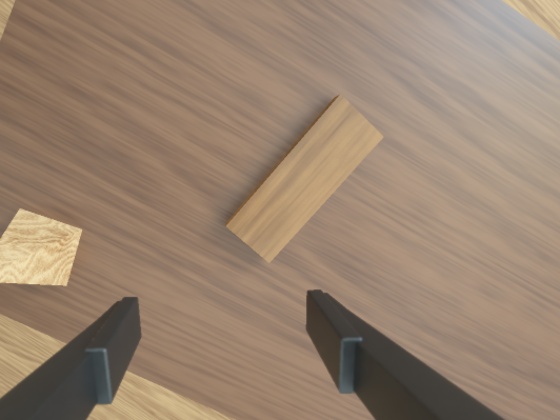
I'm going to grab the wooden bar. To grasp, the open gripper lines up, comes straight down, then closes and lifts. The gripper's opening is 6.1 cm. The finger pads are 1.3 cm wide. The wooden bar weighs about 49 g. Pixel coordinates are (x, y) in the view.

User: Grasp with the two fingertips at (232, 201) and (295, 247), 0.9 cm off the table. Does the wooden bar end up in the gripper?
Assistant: Yes.
